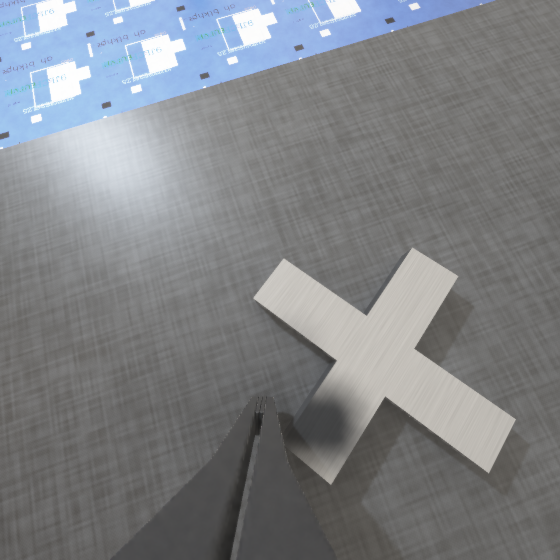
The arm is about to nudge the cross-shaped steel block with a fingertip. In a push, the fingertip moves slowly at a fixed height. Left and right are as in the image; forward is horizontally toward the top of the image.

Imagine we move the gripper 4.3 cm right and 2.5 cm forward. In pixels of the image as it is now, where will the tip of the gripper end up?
(350, 351)

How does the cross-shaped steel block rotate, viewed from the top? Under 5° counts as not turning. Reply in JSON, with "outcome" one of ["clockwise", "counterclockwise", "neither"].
{"outcome": "neither"}
